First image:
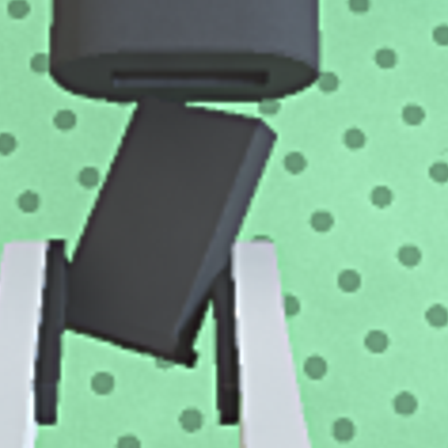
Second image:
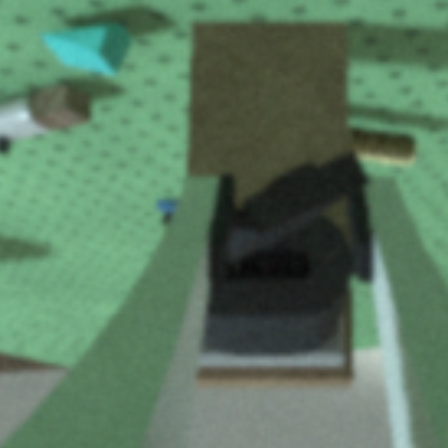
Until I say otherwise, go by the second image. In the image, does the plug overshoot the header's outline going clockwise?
No.

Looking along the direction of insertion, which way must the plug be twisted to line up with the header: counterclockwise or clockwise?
clockwise

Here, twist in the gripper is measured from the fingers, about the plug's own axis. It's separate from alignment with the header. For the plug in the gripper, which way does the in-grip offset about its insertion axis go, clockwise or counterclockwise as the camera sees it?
counterclockwise

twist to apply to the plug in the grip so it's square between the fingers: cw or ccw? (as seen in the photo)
cw

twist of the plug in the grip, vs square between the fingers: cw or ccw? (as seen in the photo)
ccw

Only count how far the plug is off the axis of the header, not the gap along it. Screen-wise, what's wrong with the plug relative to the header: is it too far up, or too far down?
It's too far up on the screen.

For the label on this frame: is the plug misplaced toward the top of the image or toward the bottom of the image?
Top

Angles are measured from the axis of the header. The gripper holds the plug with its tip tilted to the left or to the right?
The tip is tilted to the left.

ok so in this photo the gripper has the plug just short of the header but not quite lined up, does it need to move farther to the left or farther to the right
farther to the right

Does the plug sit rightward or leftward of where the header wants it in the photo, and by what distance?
Leftward, 2.2 mm
